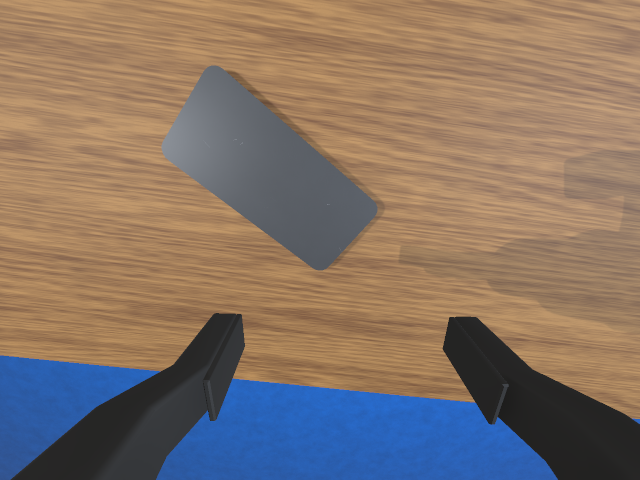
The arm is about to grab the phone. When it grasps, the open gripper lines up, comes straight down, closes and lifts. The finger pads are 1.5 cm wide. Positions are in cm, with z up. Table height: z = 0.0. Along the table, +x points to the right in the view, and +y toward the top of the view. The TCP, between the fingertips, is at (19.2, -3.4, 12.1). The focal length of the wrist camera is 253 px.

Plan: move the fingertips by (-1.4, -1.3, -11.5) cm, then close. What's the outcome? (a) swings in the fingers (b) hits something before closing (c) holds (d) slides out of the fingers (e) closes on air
d

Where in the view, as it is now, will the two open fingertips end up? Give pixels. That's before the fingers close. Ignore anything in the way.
(268, 250) and (361, 251)
